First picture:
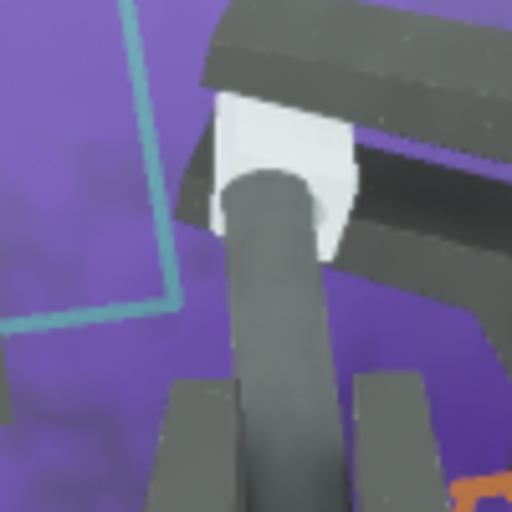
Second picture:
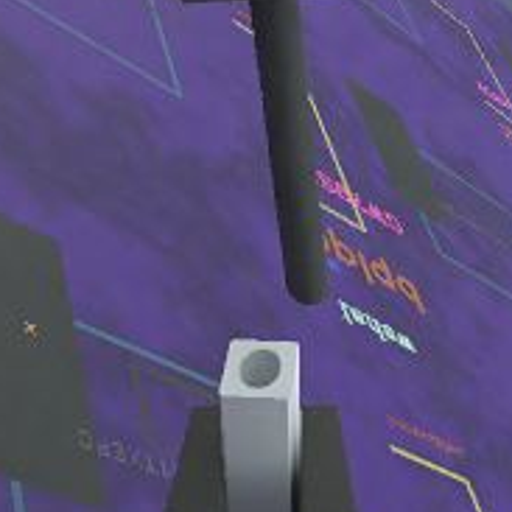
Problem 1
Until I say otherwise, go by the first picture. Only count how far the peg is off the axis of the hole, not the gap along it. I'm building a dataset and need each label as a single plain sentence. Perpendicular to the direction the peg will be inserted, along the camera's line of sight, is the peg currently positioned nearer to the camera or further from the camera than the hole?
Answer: It is positioned nearer to the camera.

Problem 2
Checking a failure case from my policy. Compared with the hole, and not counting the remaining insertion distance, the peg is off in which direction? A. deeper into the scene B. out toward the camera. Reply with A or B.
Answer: B

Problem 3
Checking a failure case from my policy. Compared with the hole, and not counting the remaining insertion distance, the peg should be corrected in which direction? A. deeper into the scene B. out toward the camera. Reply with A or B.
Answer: A

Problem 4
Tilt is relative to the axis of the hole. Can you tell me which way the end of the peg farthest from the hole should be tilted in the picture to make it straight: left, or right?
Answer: Left

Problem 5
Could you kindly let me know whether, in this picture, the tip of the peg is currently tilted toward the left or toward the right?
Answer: The tip is tilted toward the left.

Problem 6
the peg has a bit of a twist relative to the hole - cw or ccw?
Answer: ccw

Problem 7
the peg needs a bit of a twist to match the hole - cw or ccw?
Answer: cw

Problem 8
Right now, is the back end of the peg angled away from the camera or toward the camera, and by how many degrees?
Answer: Away from the camera, 5.5 degrees

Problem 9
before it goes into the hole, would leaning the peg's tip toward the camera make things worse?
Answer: yes

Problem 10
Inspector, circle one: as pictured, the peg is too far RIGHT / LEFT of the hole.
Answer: Left
